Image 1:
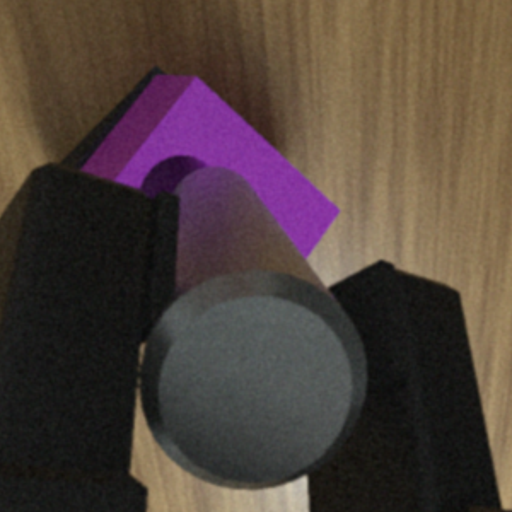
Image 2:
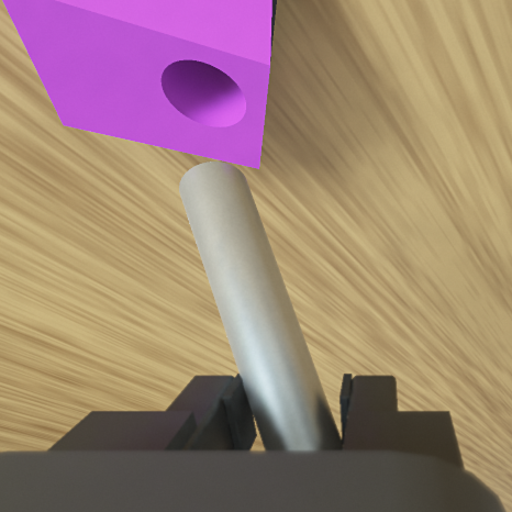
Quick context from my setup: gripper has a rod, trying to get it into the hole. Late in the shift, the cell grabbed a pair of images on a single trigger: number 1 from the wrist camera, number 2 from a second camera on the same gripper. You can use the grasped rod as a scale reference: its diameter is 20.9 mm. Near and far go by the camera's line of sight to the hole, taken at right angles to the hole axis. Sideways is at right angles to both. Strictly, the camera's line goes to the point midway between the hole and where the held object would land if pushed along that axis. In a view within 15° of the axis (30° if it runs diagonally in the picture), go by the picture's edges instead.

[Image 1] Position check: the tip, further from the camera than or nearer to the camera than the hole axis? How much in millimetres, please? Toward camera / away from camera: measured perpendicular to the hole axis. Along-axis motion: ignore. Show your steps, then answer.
Image 1: tip at x=214, y=208, hole at x=180, y=198
Image 2: tip at x=212, y=184, hole at x=205, y=96
Let g be the gap along the axis, d the offset away from image 1's camera, and s the offset downward in image 1
s ≈ -1.6 mm
In image 1 it looks 8.2 mm out along the axis: 0.39 g + 0.92 d + 0.01 s = 8.2
In image 2 it looks 22.0 mm out along the axis: 0.76 g + 0.17 d - 0.62 s = 22.0
Solving: g = 28.3 mm, d = -3.1 mm
Final answer: Nearer, 3.1 mm

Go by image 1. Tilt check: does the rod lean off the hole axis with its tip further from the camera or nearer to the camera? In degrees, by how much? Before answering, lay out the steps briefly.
Tip at x=214, y=208
50 mm back along its center line: x=225, y=257
If it were straight, that would be at x=328, y=265
The difference has a component of 84.8 px nearer to the camera
At about 5.01 px/mm, that's 84.8 / 5.01 = 16.9 mm
Its tail end leans asin(16.9 / 50) = 20° that way, so its tip points further from the camera
Final answer: Further, 20 degrees

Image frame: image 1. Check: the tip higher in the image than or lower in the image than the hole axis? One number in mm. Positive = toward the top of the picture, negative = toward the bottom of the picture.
1.6
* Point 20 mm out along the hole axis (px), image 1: x=208, y=213
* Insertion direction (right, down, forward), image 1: [-0.43, -0.14, 0.89]
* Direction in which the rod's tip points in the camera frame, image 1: [-0.07, -0.10, 0.99]
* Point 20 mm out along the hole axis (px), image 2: x=202, y=155
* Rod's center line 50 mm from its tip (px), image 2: x=261, y=324
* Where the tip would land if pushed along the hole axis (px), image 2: x=216, y=101
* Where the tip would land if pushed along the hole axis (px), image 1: x=174, y=189
